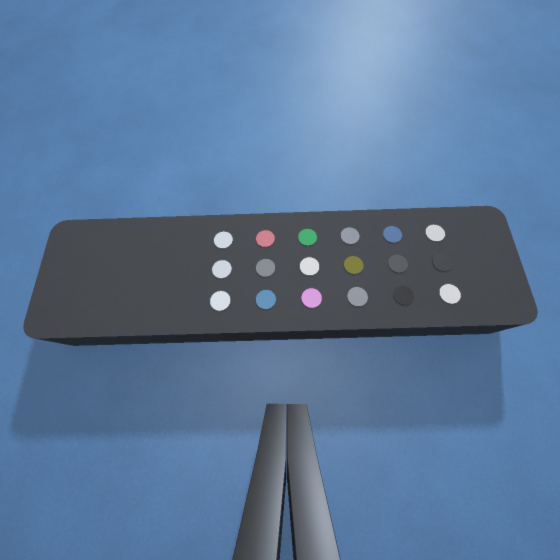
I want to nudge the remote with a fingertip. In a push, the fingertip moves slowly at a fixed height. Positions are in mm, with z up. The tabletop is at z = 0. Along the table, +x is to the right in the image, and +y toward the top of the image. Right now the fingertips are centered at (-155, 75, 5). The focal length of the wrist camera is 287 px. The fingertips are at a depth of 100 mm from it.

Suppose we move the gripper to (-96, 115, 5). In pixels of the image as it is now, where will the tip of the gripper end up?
(437, 304)

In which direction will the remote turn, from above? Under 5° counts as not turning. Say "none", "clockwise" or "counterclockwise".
counterclockwise
